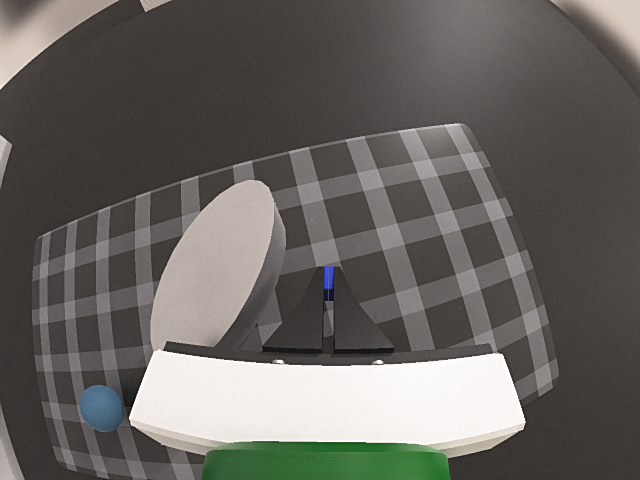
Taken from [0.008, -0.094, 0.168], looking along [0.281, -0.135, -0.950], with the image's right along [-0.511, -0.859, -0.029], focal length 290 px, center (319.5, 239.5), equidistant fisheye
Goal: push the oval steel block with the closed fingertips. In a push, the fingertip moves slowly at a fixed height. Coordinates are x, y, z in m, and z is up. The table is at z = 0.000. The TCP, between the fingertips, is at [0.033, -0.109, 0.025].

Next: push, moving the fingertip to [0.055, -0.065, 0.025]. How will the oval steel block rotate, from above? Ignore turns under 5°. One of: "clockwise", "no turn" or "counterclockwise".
no turn

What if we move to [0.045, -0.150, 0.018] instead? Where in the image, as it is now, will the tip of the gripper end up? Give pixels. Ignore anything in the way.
[379, 220]

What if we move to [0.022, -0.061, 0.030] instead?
[255, 339]

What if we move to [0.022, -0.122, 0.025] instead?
[362, 277]

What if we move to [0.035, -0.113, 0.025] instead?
[333, 266]

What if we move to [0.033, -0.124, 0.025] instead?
[354, 256]

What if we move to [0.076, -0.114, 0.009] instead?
[299, 213]

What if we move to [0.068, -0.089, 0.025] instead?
[262, 235]

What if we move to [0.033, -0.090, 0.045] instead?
[290, 285]
